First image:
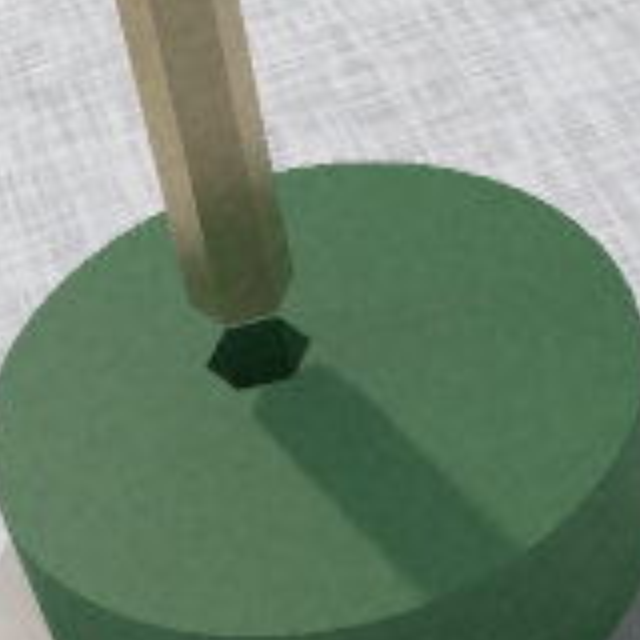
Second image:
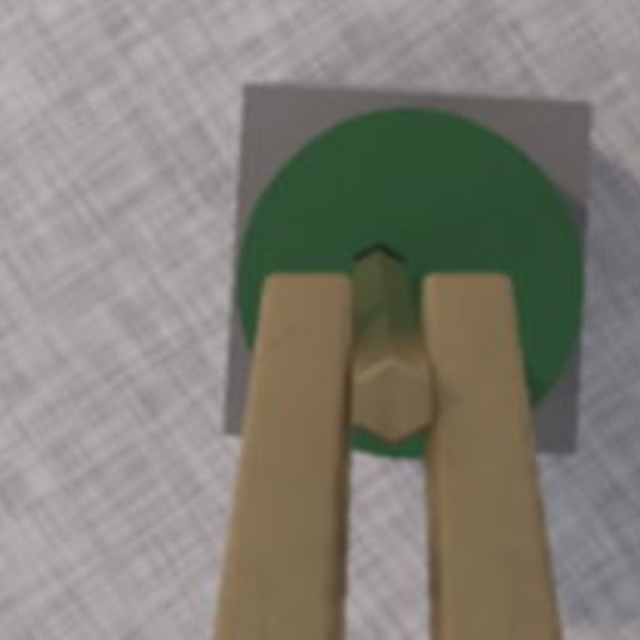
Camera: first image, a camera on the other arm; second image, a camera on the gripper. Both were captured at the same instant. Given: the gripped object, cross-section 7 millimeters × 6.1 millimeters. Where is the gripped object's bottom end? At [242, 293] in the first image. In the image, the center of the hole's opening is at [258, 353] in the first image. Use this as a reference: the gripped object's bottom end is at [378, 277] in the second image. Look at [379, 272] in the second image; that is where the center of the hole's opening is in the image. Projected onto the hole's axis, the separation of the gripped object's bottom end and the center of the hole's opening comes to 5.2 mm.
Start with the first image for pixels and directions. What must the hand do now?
Turn the gripped object 3.1 degrees clockwise, as seen from its back end. Then guide it straight in.
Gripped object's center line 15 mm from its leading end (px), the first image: [201, 110]
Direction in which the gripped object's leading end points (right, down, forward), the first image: [0.03, 0.62, 0.79]
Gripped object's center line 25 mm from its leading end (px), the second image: [382, 312]
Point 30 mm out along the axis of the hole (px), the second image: [377, 312]
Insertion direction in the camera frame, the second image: [0.00, 0.05, 1.00]
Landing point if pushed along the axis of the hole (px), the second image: [378, 271]
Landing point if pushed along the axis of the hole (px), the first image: [257, 352]
